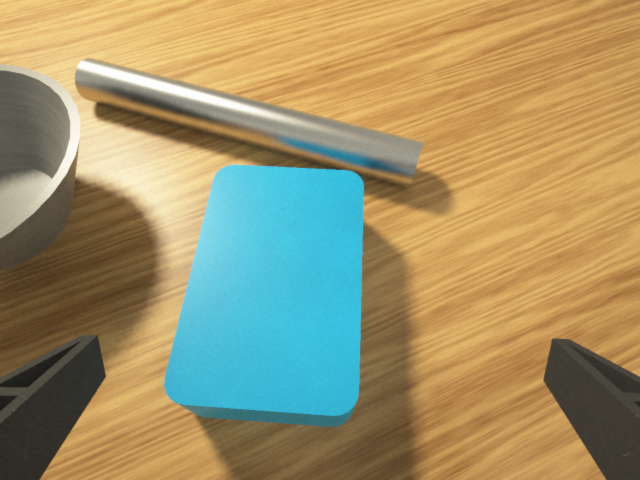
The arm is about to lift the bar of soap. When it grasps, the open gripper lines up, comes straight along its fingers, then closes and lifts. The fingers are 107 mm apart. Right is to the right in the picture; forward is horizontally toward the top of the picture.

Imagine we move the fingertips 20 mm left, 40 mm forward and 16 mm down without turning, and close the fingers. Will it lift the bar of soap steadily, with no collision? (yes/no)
no
